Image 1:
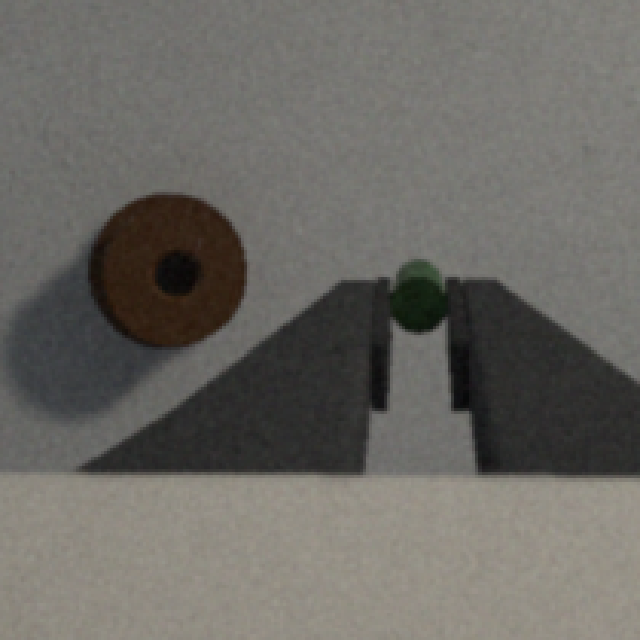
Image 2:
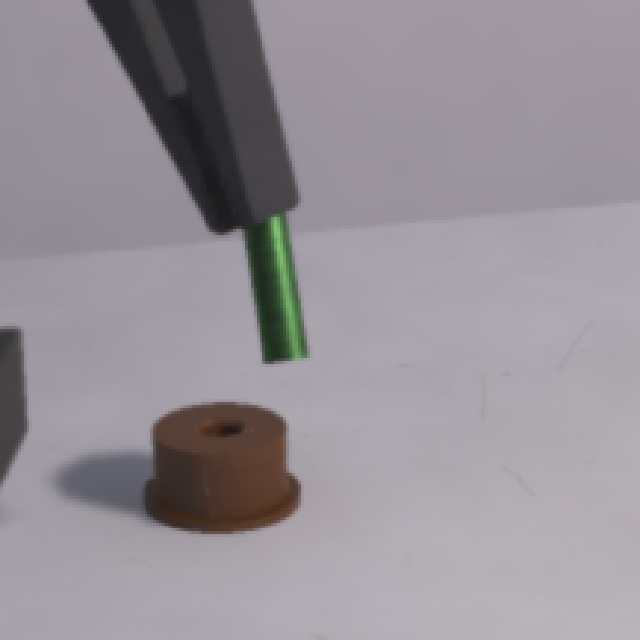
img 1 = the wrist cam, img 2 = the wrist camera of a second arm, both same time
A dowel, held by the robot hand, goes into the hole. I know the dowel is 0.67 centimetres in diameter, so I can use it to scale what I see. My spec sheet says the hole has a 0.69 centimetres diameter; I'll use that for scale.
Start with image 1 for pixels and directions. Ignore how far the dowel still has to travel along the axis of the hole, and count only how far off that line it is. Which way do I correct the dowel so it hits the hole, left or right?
left

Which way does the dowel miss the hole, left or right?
right

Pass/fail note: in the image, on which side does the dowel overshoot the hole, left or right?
Right

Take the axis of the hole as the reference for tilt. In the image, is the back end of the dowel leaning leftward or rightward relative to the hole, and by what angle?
Leftward, 19.8°

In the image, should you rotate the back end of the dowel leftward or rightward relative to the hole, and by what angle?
Rightward, 19.8°
